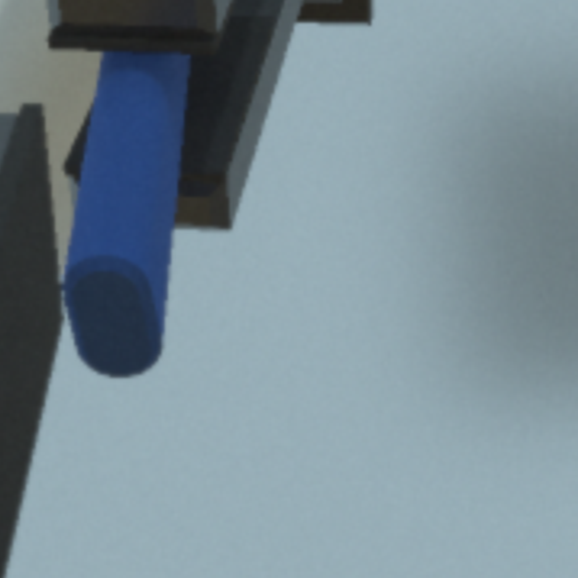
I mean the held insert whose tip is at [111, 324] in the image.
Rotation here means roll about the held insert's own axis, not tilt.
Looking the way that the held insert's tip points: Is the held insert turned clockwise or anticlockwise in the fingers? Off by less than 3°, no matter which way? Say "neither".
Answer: clockwise
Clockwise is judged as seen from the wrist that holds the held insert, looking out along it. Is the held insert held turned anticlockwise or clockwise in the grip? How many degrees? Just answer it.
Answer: 5° clockwise
